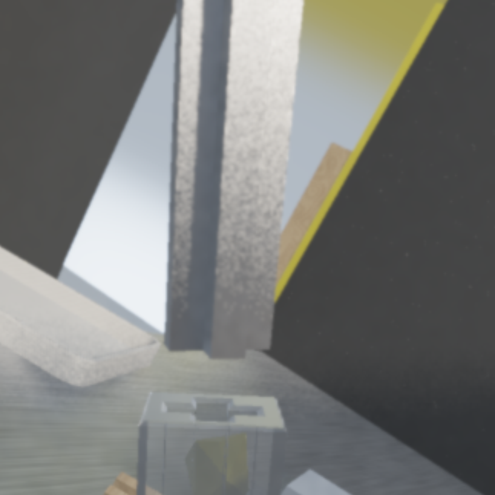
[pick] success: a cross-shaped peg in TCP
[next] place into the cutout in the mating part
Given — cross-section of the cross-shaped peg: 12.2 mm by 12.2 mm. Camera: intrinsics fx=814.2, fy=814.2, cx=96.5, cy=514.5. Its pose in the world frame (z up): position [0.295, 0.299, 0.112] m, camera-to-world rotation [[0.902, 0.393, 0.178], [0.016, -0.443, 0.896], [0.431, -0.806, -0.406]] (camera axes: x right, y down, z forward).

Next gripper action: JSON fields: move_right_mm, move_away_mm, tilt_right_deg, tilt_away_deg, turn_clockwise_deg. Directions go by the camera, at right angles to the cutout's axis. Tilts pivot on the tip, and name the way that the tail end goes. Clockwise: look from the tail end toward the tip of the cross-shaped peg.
{"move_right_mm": 0.1, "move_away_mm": 11.2, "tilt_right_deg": 0, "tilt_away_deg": 4, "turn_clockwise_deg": 13}
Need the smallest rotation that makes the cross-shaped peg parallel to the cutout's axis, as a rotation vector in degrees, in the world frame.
[-4, 1, -2]
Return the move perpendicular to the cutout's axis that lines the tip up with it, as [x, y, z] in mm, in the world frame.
[1.8, 11.0, -0.2]
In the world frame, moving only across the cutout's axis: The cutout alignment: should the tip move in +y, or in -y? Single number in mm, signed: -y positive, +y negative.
-11.0
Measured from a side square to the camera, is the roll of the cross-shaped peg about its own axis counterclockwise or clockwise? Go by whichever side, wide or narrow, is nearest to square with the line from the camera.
Counterclockwise
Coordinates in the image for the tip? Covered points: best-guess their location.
(215, 346)
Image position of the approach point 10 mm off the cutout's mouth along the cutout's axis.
(217, 335)
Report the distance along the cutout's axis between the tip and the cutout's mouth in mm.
10.4 mm
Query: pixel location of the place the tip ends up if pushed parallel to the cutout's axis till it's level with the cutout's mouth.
(210, 429)
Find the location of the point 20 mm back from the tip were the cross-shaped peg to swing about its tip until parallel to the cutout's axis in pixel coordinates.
(227, 167)
